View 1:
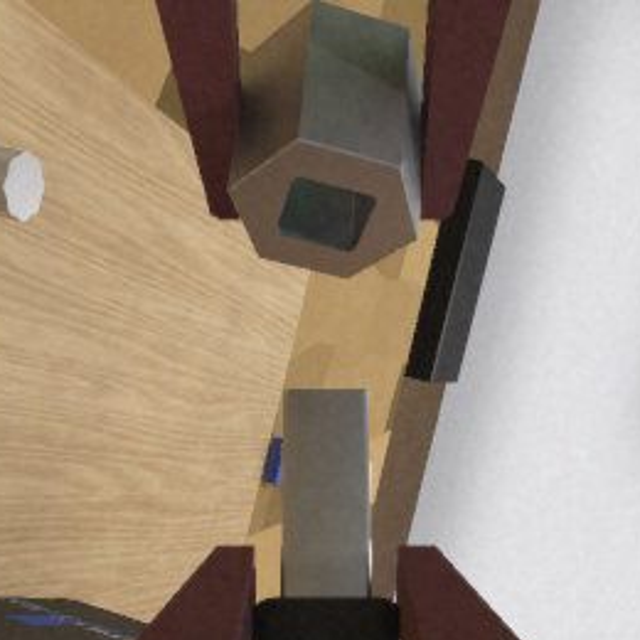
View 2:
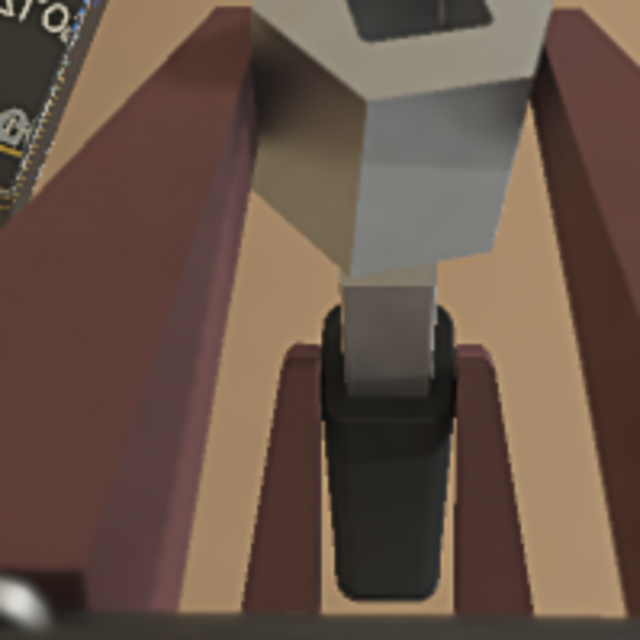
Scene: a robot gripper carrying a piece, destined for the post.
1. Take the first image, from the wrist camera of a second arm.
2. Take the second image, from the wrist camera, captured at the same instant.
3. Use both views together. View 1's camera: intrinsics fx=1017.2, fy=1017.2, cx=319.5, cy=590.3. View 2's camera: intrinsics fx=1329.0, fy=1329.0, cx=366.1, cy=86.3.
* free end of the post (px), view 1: (325, 409)
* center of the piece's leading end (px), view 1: (325, 216)
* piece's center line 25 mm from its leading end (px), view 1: (336, 94)
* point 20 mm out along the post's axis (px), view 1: (325, 295)
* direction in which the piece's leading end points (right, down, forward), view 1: [-0.08, 0.93, -0.37]
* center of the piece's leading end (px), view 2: (388, 168)
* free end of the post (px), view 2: (388, 244)
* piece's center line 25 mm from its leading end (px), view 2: (407, 6)
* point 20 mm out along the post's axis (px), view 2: (388, 156)
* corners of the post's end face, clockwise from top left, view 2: (341, 203), (436, 203), (437, 287), (339, 286)
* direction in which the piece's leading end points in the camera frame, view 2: [-0.07, 0.67, 0.74]
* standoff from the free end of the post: 29.0 mm
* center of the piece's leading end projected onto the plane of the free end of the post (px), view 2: (387, 297)
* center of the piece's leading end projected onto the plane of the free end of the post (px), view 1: (325, 384)

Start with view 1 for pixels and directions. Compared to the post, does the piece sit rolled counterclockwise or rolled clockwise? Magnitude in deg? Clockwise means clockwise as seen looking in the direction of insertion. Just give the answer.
counterclockwise, 15 degrees

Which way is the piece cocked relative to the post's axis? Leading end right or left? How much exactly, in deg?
left, 4 degrees

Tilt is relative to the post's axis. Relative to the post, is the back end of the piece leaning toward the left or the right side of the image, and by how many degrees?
Toward the right side, 4 degrees

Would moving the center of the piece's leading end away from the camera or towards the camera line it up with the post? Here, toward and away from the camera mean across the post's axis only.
away

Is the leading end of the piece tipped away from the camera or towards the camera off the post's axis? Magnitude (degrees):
towards, 4 degrees

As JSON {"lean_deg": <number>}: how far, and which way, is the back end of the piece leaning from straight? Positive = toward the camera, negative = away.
{"lean_deg": -4}
